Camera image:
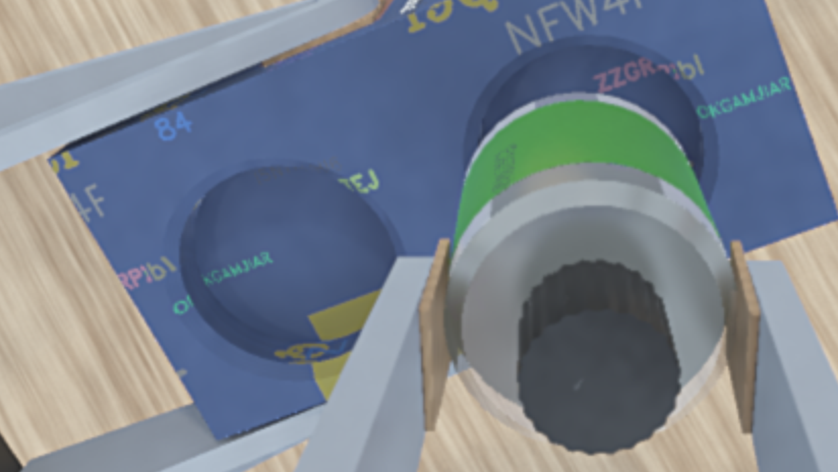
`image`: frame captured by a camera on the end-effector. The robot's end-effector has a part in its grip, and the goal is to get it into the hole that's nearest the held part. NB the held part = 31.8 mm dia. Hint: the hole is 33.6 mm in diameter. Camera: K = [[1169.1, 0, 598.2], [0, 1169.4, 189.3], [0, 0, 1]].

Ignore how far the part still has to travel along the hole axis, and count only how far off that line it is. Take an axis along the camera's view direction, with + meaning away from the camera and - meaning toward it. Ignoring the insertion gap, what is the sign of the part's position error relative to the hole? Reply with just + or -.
+

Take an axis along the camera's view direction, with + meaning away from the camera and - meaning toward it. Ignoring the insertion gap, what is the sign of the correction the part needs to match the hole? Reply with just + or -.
-

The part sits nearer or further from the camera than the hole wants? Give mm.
Further, 1.5 mm.

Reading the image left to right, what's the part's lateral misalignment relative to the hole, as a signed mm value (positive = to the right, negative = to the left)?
-1.6 mm

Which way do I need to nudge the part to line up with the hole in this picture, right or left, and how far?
Right, 1.6 mm

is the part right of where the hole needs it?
no

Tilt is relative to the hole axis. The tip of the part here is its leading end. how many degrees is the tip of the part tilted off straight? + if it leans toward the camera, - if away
-2°

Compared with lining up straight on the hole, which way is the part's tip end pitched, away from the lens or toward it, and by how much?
Away from the lens, 2°

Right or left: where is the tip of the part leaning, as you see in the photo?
left
